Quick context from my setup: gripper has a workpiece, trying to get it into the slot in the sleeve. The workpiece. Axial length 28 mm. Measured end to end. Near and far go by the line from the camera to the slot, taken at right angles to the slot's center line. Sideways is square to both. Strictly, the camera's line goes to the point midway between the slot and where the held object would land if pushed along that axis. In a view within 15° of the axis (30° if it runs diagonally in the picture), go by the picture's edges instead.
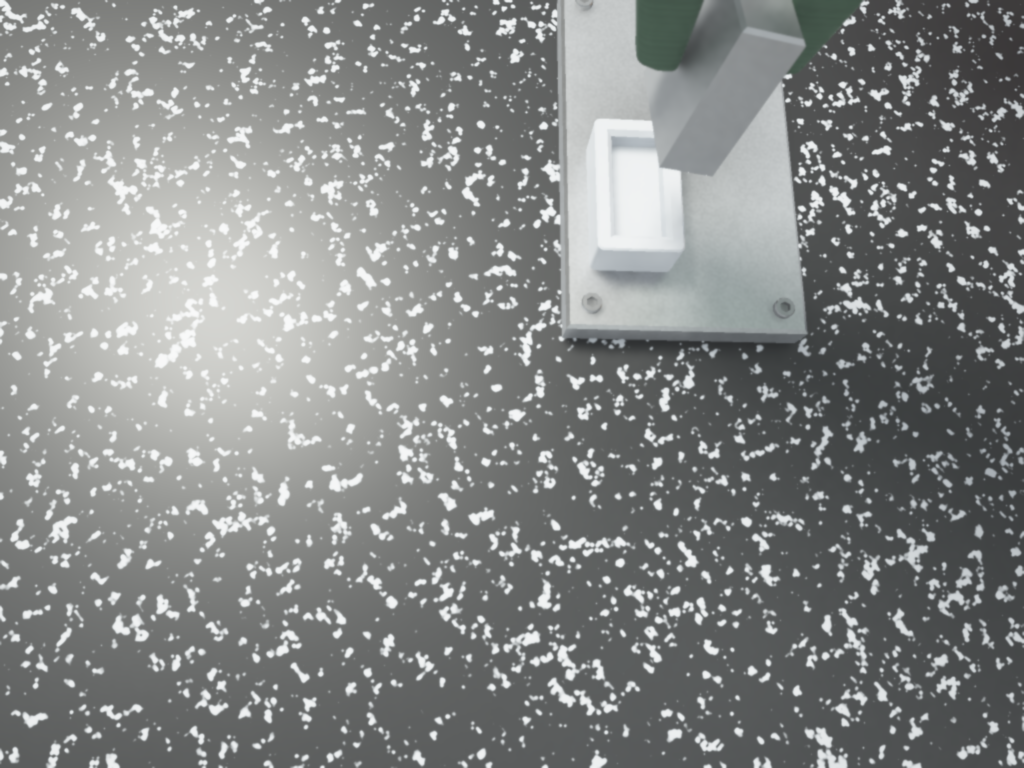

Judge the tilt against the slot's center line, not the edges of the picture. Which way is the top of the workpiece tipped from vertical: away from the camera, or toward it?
away

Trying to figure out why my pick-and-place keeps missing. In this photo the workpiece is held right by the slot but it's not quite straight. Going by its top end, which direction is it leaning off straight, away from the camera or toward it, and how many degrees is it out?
Away from the camera, 16.3°

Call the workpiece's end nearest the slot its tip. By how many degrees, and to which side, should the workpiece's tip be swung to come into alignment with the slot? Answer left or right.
4.4 degrees, right

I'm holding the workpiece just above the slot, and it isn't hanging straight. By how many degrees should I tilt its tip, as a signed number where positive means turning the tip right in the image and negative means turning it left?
4.4°

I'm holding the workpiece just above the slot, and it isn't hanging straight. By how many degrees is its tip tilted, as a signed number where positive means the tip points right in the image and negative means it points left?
-4.4°

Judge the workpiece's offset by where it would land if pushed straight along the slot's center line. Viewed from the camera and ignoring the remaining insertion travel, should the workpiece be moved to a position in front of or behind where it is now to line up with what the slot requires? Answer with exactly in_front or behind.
behind

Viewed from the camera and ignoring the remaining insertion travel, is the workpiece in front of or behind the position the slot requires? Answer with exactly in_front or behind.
in_front

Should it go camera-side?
No.
